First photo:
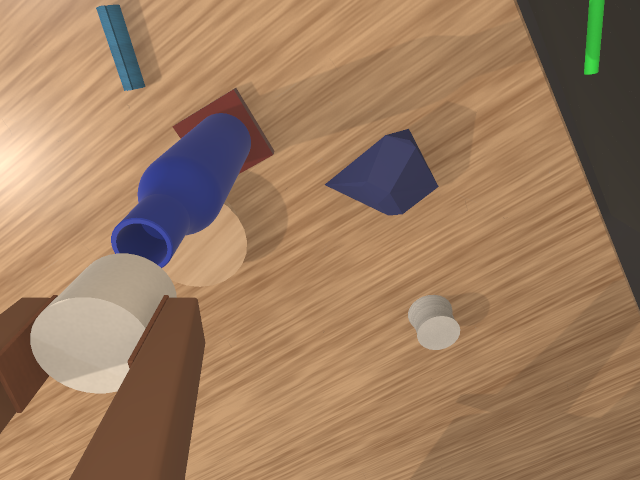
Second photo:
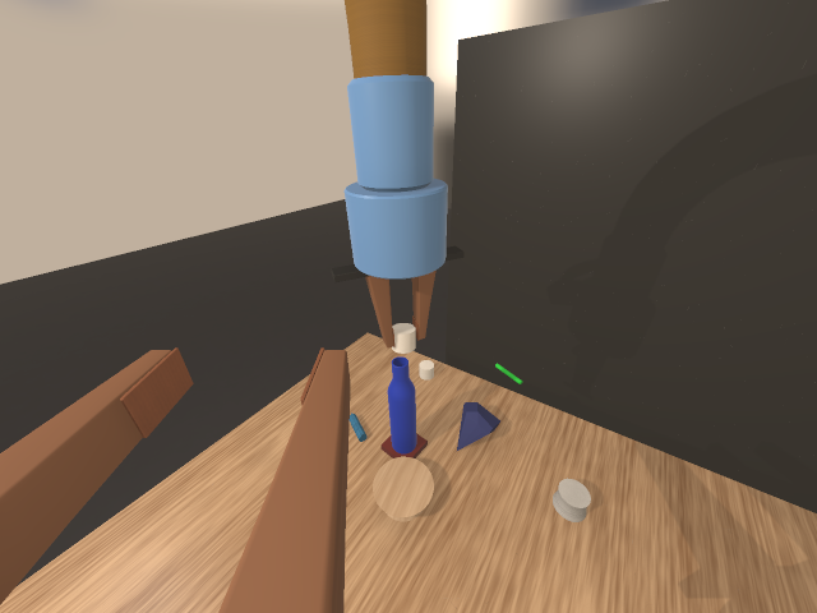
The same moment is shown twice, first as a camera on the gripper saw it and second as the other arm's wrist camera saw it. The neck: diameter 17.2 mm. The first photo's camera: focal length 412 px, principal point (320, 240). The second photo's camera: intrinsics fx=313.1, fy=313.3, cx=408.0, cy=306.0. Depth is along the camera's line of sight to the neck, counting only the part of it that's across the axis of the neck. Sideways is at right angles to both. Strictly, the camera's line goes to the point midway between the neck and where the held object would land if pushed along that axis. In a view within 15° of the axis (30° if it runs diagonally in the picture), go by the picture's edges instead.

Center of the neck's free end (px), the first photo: (141, 246)
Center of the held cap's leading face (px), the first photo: (129, 295)
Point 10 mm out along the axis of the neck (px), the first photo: (128, 263)
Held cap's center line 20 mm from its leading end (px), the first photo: (94, 345)
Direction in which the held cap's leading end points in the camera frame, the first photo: [-0.08, -0.37, 0.92]
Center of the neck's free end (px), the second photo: (400, 361)
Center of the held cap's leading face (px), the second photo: (403, 347)
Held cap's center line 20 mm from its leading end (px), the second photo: (403, 329)
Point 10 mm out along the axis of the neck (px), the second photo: (399, 353)
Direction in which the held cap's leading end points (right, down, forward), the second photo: [0.00, 0.92, 0.40]
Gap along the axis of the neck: 19.5 mm
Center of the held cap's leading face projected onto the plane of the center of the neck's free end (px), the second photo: (404, 363)
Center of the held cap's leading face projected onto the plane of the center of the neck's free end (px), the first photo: (155, 256)
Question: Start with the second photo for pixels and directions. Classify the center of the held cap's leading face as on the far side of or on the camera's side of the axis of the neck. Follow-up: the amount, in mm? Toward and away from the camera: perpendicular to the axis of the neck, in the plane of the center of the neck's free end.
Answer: Camera's side, 2.3 mm
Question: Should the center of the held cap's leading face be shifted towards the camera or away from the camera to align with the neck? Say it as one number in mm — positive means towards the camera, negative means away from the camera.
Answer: -2.3
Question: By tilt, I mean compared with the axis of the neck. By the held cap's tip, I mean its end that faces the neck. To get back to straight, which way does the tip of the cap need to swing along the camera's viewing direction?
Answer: Away from the camera
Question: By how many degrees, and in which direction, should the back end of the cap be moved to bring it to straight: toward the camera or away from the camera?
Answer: 6°, toward the camera
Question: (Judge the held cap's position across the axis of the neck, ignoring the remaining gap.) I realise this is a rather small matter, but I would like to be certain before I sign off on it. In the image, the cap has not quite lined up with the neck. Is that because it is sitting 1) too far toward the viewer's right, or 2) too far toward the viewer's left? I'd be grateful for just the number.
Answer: 1
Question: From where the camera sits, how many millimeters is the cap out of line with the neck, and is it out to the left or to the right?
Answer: 4.2 mm, to the right
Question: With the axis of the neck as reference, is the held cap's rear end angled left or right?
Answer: Right
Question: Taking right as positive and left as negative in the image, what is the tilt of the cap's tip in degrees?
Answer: -2°
